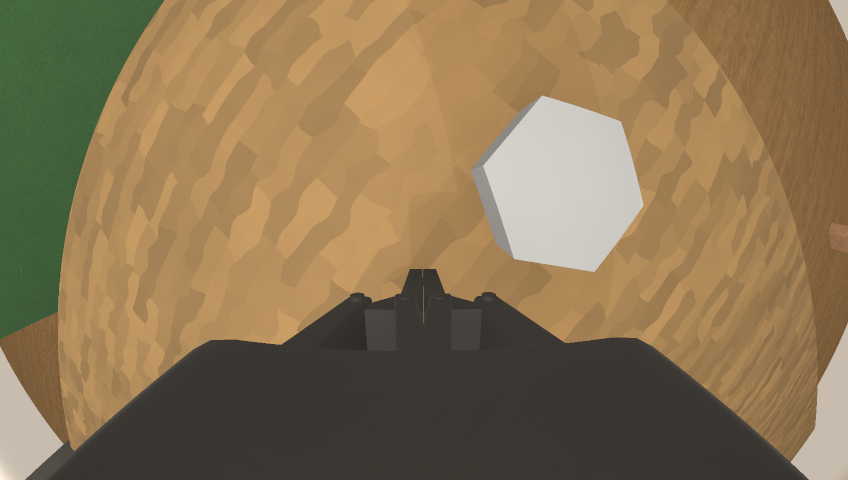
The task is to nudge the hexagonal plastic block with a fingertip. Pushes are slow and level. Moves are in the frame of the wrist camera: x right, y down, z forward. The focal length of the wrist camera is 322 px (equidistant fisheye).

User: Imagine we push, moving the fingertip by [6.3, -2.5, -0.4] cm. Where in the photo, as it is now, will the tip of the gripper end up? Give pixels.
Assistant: [561, 235]

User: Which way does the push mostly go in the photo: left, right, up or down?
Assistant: right

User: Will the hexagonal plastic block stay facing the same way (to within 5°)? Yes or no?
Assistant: No
